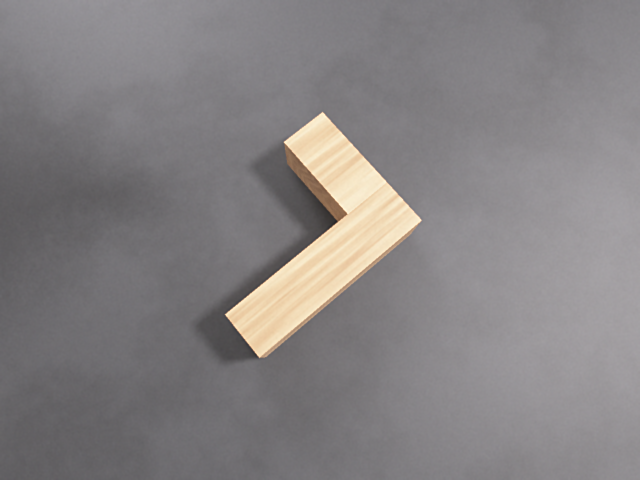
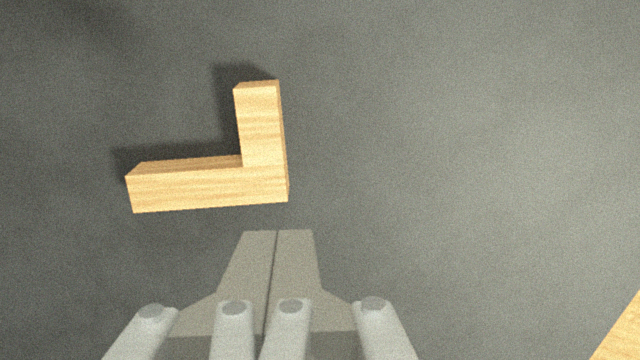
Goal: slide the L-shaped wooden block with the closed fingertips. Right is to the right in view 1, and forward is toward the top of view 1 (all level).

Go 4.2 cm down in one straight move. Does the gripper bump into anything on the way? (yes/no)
no
